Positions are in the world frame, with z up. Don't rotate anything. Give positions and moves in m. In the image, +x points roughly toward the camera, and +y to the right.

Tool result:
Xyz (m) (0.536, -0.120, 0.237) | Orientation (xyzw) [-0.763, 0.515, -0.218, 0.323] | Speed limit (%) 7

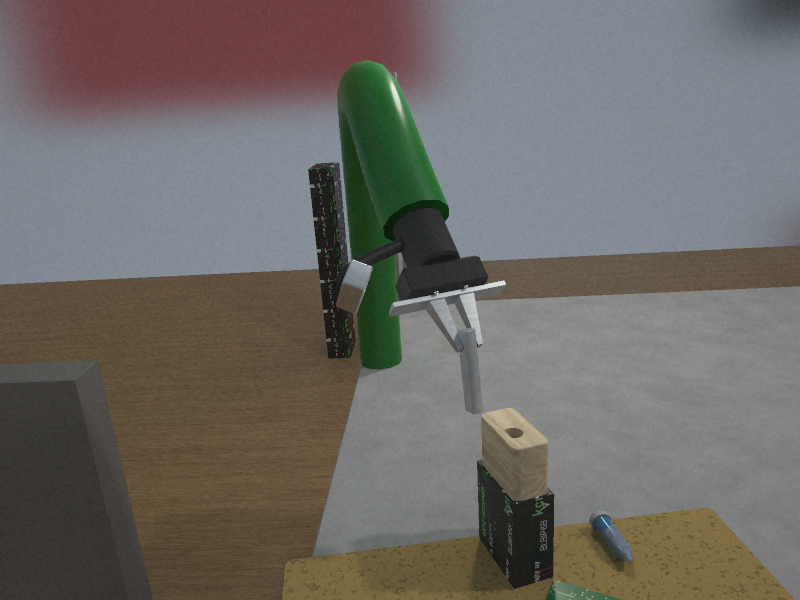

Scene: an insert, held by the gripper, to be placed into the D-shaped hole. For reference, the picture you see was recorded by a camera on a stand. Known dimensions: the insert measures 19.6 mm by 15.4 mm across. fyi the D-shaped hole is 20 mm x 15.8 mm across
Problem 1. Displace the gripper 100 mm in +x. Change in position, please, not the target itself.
(0.100, 0.000, 0.000)
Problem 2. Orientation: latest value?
[-0.763, 0.515, -0.218, 0.323]
